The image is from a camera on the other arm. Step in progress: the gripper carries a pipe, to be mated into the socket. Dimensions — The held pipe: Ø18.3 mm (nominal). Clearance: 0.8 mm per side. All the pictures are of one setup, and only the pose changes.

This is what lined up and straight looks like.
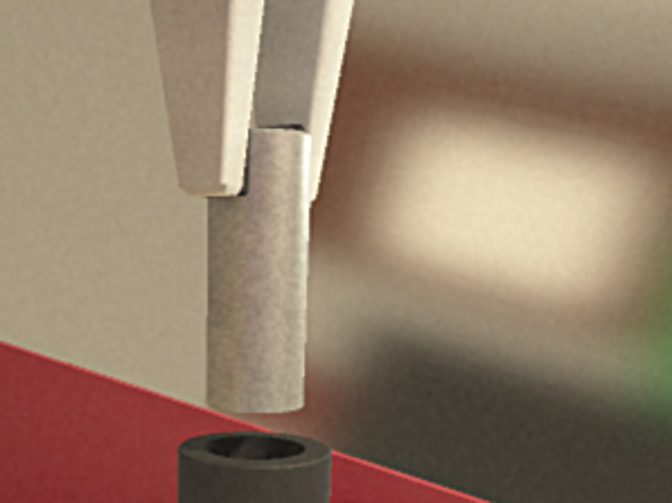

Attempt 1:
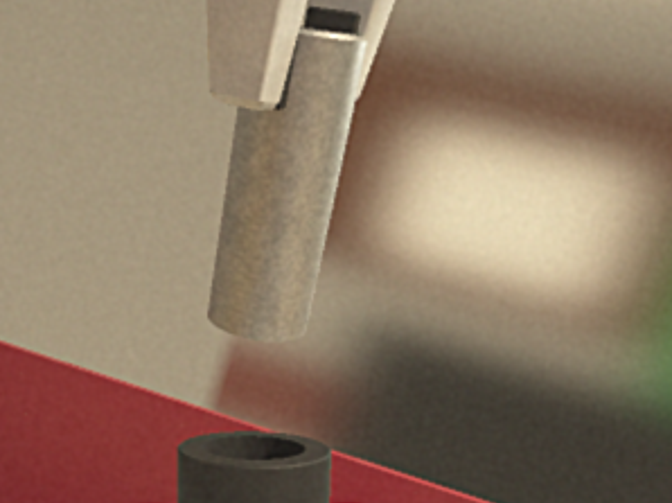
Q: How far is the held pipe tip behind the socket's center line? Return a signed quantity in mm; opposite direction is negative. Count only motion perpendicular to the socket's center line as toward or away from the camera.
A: -2

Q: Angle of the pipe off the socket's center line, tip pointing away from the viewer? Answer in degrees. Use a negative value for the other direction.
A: 16

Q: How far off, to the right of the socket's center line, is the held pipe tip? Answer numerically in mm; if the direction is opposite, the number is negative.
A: 0
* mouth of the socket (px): (253, 447)

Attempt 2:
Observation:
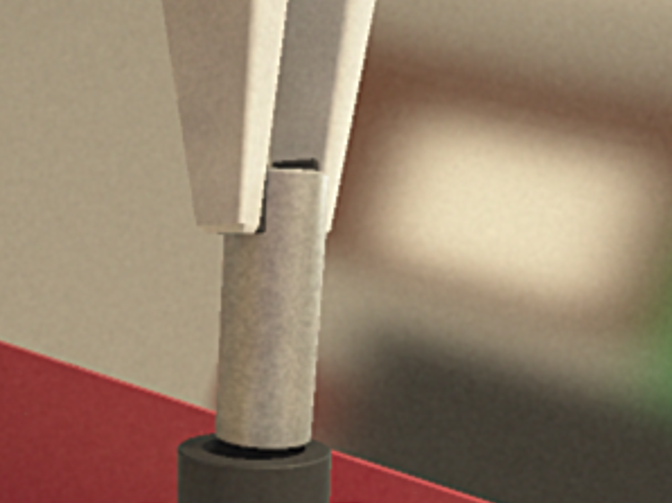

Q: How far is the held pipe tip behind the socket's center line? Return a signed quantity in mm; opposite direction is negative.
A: 1

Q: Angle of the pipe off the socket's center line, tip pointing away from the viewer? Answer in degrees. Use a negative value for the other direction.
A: 2

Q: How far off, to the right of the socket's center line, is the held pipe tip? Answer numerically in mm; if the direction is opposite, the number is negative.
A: 2
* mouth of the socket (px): (253, 447)

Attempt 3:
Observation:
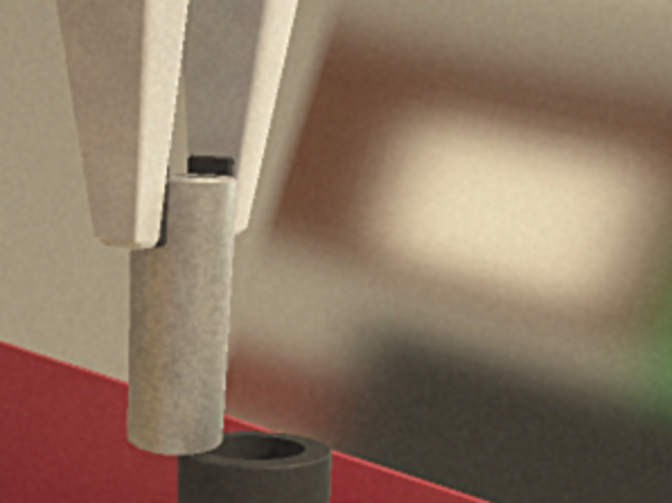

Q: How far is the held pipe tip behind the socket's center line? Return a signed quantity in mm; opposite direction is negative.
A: 1

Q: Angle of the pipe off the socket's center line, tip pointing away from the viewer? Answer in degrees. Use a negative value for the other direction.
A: 8

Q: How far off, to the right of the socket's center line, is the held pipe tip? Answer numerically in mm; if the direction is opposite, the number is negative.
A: -15
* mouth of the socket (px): (253, 447)

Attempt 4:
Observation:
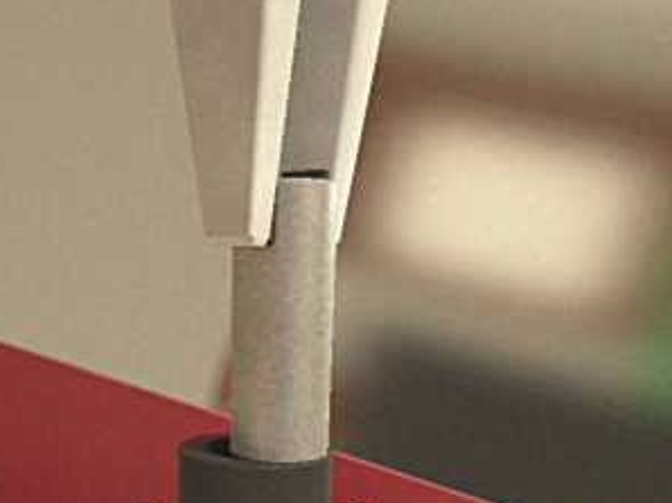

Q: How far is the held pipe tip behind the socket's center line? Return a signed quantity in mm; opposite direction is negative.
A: -2

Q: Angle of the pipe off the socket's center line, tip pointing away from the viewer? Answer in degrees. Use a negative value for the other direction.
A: 0

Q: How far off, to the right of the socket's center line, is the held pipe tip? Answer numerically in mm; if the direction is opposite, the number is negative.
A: 5
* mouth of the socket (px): (253, 447)

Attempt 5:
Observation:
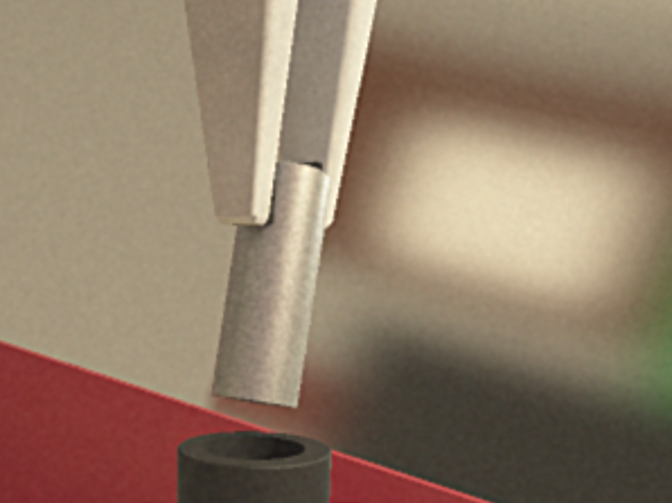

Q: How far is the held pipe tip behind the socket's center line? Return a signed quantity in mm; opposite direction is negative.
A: 17

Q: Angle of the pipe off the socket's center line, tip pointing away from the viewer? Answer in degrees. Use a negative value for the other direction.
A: -12

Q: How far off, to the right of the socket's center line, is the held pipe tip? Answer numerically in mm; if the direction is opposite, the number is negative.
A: 0
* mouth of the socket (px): (253, 447)

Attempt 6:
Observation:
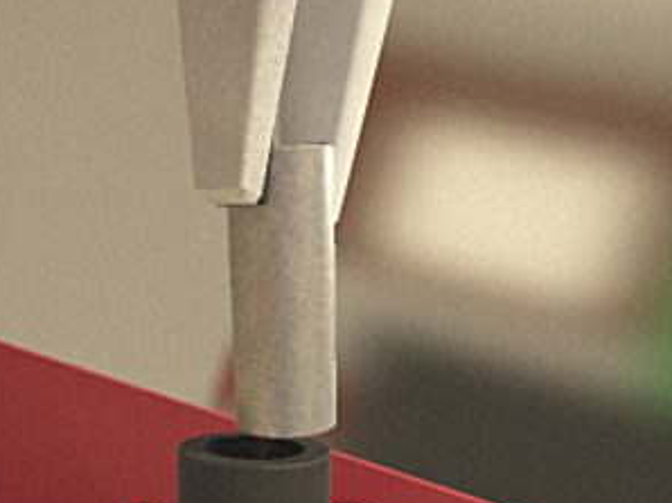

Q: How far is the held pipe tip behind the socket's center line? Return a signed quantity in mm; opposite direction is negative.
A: -3

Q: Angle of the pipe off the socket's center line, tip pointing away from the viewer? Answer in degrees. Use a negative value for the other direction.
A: 5

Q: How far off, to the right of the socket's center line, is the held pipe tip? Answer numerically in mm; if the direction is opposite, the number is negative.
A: 6
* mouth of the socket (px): (253, 447)

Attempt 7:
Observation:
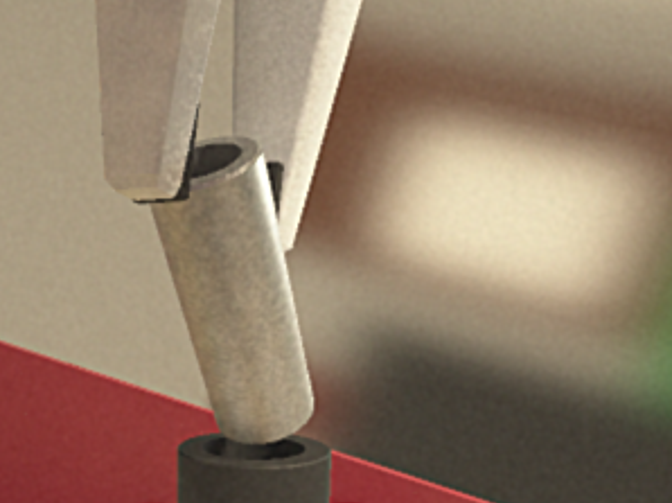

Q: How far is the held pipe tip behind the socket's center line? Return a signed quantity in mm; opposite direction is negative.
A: -4

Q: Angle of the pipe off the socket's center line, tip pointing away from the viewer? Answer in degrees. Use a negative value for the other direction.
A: 28

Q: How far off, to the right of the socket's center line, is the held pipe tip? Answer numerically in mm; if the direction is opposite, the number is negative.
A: 2
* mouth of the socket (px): (253, 447)
